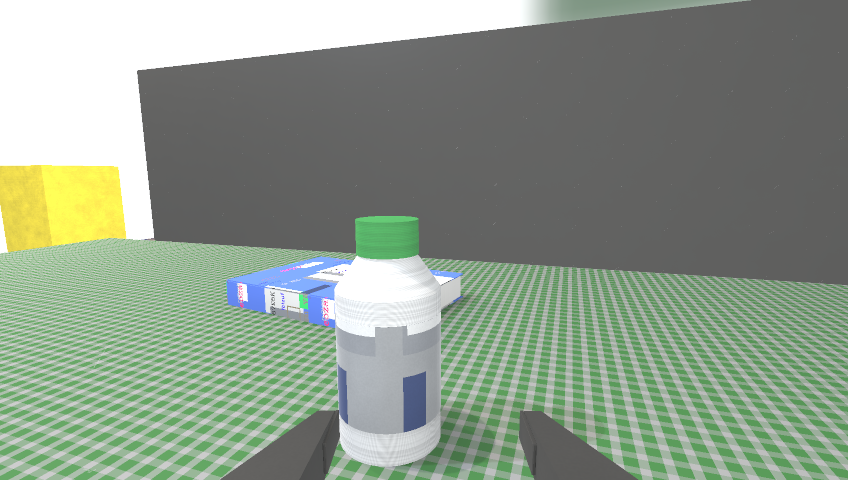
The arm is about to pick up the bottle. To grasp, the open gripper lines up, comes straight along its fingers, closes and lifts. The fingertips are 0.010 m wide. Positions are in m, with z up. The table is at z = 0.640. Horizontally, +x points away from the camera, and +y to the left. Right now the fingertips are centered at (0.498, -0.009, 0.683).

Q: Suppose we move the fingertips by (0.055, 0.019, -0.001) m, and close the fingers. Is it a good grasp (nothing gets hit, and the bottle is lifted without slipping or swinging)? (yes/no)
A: yes

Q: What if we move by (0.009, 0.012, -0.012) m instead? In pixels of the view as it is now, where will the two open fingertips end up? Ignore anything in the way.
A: (312, 441) and (478, 442)
